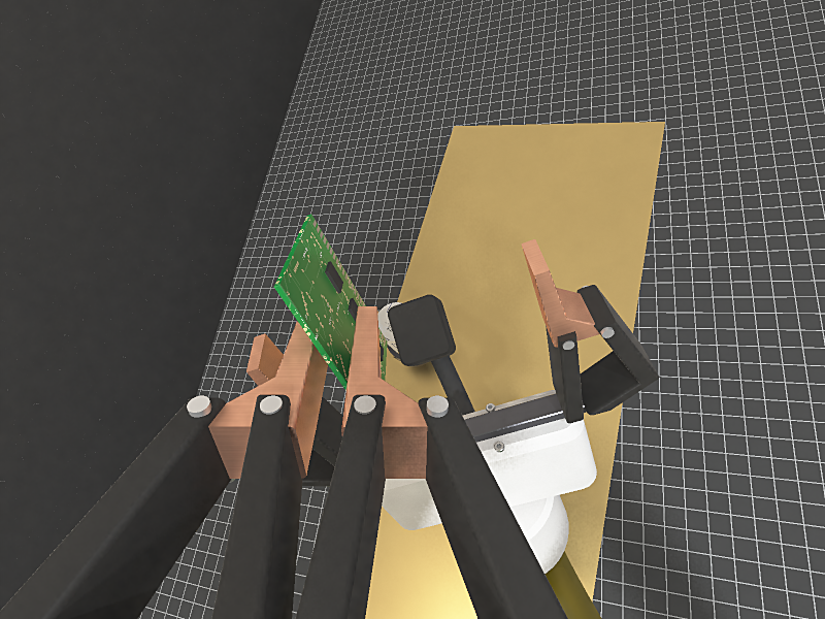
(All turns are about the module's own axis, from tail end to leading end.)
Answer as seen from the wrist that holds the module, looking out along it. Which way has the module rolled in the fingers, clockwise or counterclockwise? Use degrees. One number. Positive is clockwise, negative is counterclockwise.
-24
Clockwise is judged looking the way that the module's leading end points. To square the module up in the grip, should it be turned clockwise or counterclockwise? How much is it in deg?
24° clockwise
